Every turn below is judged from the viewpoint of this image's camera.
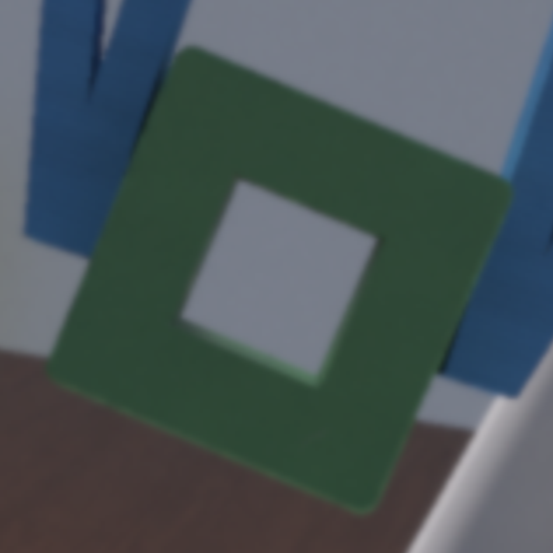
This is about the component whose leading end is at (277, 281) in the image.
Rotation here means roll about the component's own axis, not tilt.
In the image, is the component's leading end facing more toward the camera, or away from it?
toward
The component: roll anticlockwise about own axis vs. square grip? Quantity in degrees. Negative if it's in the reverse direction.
-5
